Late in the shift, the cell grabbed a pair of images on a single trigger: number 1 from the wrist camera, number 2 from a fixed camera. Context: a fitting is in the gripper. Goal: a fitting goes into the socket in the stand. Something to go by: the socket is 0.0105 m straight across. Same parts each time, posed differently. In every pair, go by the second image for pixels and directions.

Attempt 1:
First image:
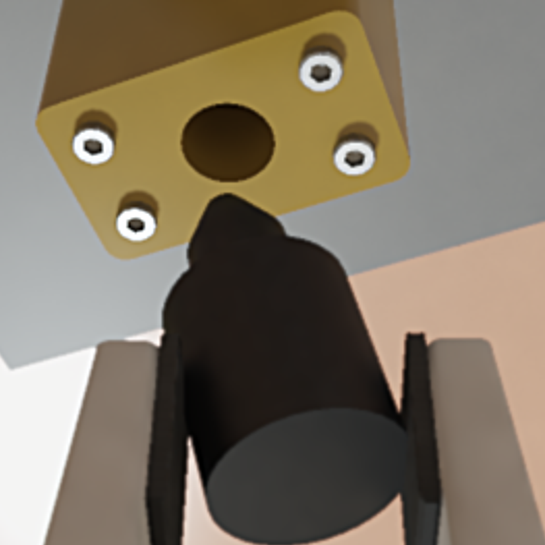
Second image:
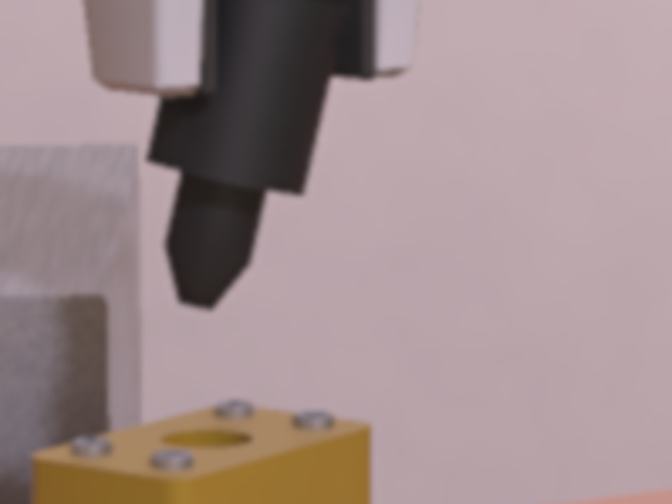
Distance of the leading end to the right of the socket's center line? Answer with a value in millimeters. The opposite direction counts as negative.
-1.1
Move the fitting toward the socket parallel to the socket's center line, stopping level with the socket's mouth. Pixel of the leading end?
(196, 435)
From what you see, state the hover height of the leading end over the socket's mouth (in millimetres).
15.0 mm

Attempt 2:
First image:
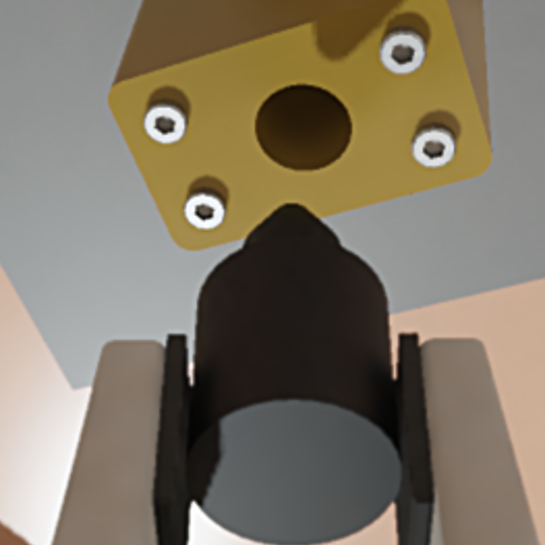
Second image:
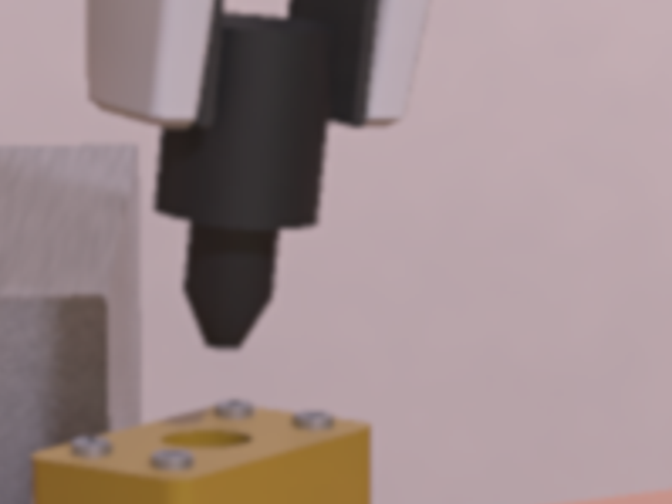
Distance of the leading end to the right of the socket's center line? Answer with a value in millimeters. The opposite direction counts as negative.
1.9
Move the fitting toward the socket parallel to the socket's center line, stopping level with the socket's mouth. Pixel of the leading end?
(223, 445)
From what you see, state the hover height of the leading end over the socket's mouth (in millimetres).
11.3 mm

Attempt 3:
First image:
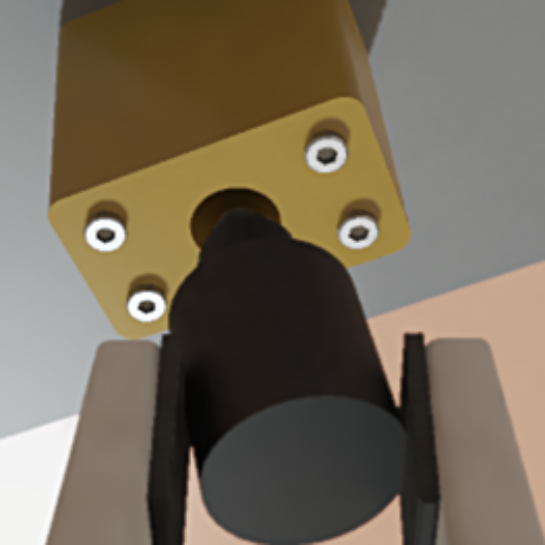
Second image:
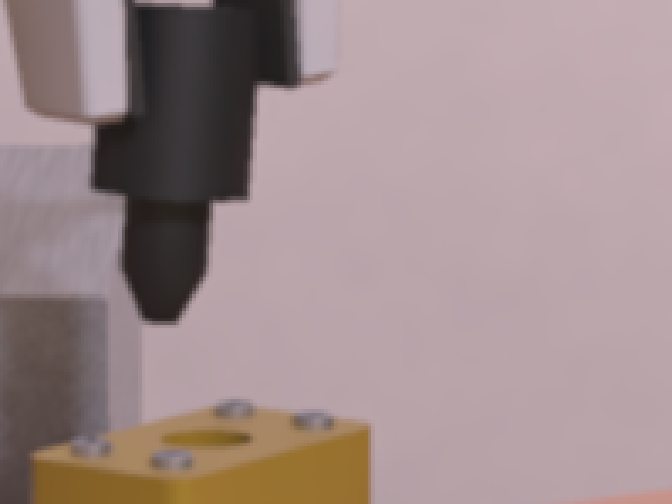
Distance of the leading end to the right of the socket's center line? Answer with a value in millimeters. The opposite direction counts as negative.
-5.2
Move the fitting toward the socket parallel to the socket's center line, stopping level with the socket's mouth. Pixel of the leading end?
(161, 425)
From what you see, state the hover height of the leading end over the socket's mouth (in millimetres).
12.2 mm
